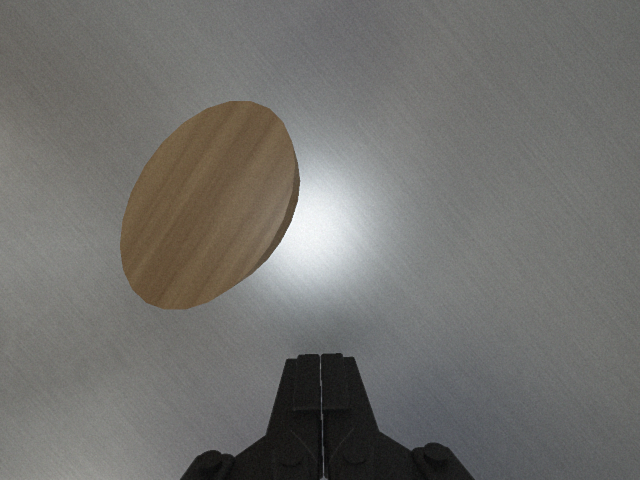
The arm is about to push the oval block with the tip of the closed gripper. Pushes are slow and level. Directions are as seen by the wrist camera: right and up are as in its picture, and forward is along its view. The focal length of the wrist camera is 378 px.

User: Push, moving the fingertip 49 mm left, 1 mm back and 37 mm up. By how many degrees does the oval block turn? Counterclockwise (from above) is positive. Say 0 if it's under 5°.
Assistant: -44

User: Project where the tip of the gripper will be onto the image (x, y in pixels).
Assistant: [156, 261]

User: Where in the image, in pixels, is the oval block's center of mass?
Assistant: [222, 209]

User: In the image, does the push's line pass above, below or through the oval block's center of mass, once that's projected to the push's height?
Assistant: Below it
